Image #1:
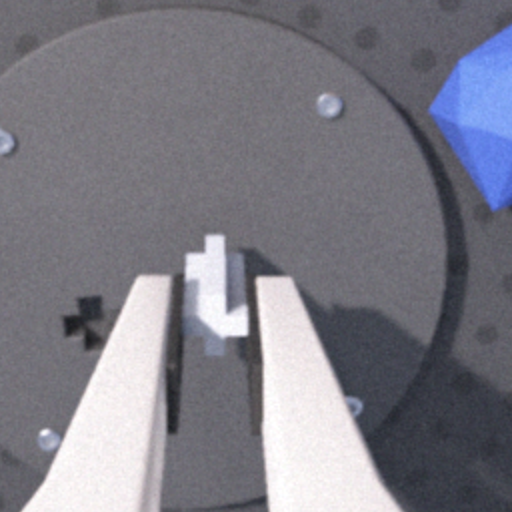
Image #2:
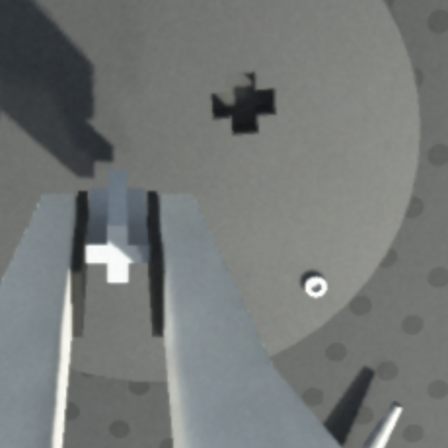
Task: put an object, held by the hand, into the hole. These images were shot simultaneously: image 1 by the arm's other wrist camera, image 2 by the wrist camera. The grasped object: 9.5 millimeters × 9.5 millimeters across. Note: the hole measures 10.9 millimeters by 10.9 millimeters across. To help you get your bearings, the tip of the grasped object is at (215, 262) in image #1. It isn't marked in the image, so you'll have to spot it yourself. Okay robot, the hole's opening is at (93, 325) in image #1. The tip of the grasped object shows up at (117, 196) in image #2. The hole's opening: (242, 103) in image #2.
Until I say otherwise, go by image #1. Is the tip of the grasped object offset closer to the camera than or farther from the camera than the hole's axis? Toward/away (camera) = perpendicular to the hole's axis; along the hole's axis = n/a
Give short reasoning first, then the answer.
Image #1: leading end at (215, 262), hole at (93, 325)
Image #2: leading end at (117, 196), hole at (242, 103)
Let g be the gap along the axis, d the offset away from image #1's camera, and s the offset to the right in image #1
s ≈ 21.2 mm
In image #1 it looks -13.5 mm out along the axis: 0.43 g + 0.89 d - 0.12 s = -13.5
In image #2 it looks 11.0 mm out along the axis: 0.28 g - 0.92 d - 0.28 s = 11.0
Solving: g = 7.7 mm, d = -16.1 mm
=> Closer
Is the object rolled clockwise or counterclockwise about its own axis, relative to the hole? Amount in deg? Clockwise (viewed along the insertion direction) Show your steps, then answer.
Across its leading end, its midline runs from (187, 262) to (242, 262)
Matched to the hole, that would run from (187, 264) to (242, 259)
So it's rolled about 6° clockwise
=> Clockwise, 6°
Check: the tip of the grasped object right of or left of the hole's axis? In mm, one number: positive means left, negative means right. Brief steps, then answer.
Leading end at (215, 262), hole at (93, 325)
Gap along the axis ≈ 7.7 mm
Pushed straight in, it lands at (212, 246)
Its miss has a component of 116.7 px right
Scale that way ≈ 5.49 px/mm
Offset = 116.7 / 5.49 = 21.3 mm
=> -21.3
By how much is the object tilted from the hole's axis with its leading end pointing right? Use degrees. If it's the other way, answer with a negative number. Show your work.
Leading end at (215, 262)
20 mm back along its center line: (214, 311)
If it were straight, that would be at (221, 311)
The difference has a component of 6.7 px left
At about 6.52 px/mm, that's 6.7 / 6.52 = 1.0 mm
Its tail end leans asin(1.0 / 20) = 3° that way, so its leading end points right
=> 3
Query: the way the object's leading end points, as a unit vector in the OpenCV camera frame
[0.02, -0.26, 0.96]
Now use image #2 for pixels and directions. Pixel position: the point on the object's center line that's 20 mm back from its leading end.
(117, 241)
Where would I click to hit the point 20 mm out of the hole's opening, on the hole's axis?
(250, 138)
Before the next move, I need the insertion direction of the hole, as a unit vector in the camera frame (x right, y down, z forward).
[0.05, -0.34, 0.94]
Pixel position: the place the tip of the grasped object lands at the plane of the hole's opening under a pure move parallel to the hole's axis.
(119, 181)
